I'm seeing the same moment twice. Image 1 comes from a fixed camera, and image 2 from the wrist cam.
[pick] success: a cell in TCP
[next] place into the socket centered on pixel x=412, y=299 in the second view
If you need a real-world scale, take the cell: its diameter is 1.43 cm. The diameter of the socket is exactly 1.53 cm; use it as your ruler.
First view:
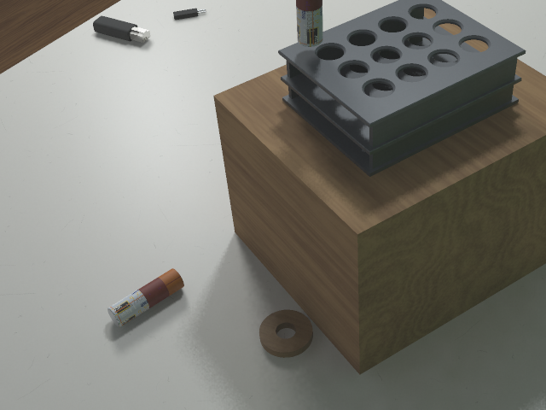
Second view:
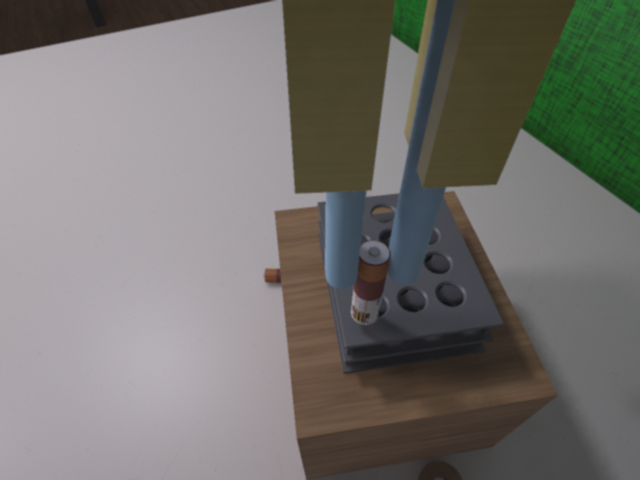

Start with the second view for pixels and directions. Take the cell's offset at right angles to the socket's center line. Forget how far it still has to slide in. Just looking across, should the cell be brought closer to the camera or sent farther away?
farther away
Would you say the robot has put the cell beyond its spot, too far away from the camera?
No
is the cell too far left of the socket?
yes
